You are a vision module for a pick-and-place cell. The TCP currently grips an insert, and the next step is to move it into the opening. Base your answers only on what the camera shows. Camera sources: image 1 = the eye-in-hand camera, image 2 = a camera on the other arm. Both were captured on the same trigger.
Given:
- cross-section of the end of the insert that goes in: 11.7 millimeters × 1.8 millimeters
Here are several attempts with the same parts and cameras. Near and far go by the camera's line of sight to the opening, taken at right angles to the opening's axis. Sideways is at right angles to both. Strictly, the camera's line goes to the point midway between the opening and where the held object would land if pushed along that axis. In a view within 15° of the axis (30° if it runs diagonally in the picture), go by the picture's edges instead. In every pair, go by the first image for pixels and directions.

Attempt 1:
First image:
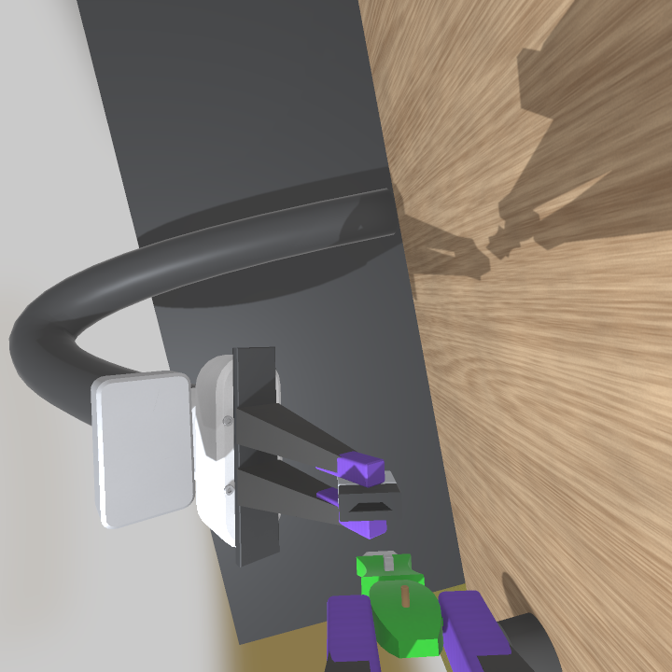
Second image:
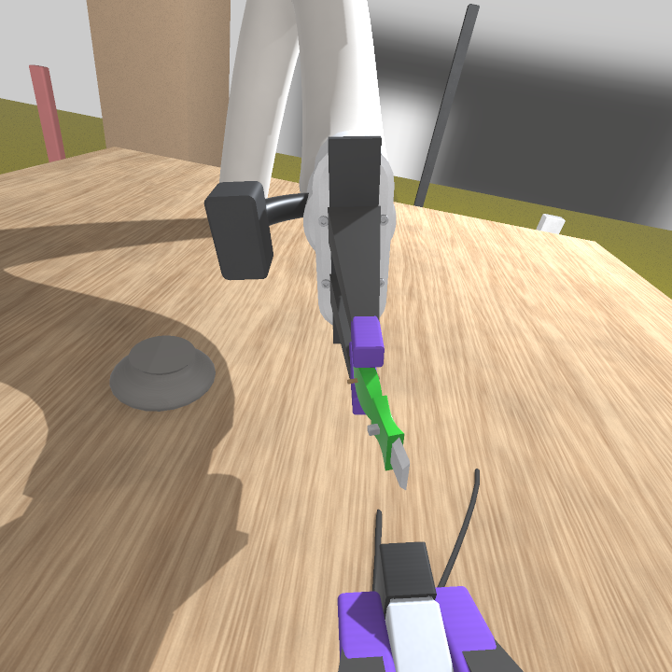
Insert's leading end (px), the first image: (380, 554)
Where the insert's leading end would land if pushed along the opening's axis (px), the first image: (372, 522)
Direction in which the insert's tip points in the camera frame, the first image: [-0.03, 0.23, 0.97]

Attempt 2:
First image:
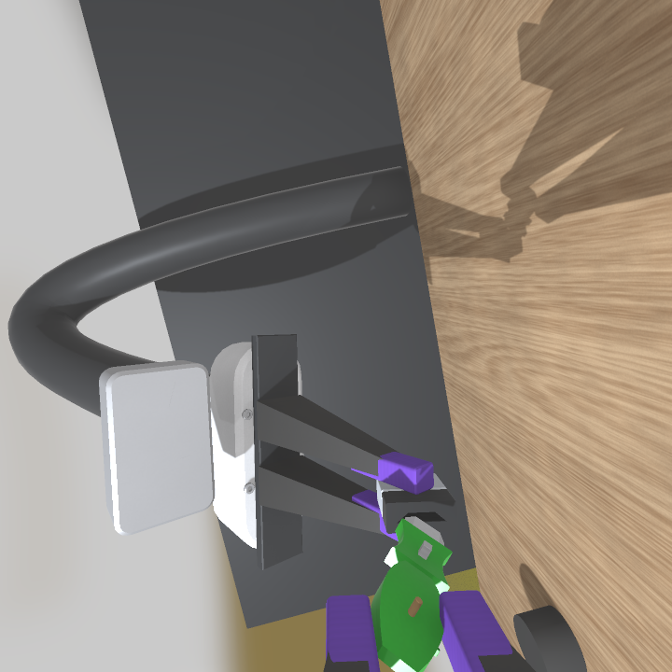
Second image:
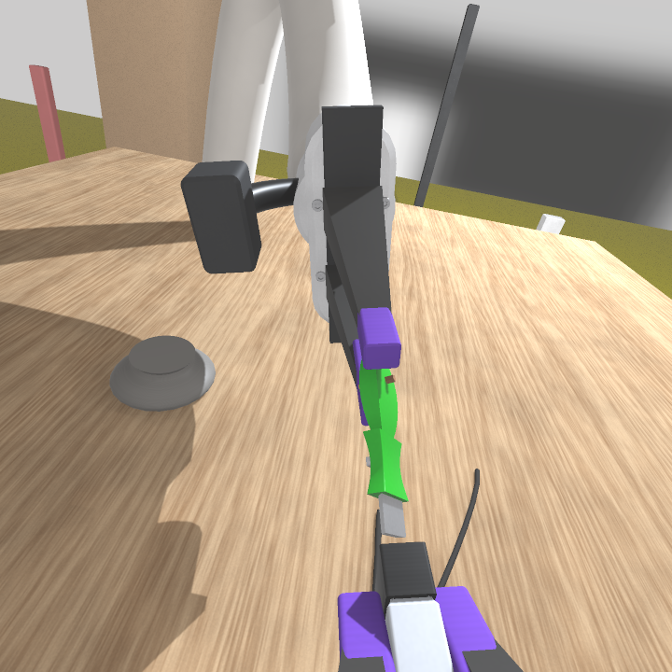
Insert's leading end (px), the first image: (426, 526)
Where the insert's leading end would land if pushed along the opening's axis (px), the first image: (421, 516)
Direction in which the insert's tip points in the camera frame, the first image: [0.32, -0.01, 0.95]

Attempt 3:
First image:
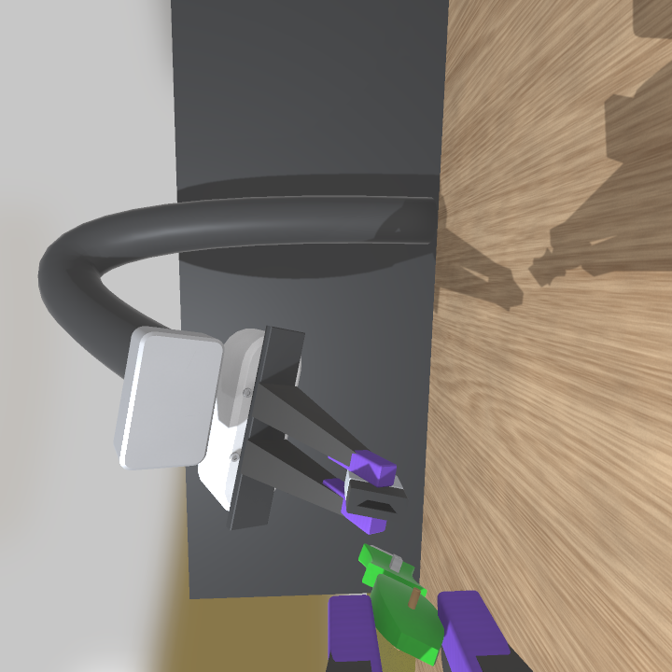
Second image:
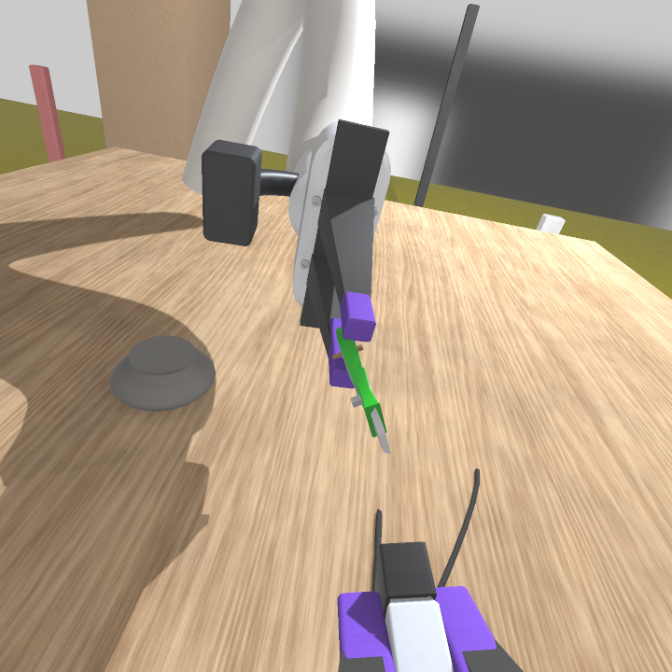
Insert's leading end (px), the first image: (382, 553)
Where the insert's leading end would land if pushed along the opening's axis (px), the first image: (371, 508)
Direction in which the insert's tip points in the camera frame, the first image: [-0.01, 0.22, 0.98]
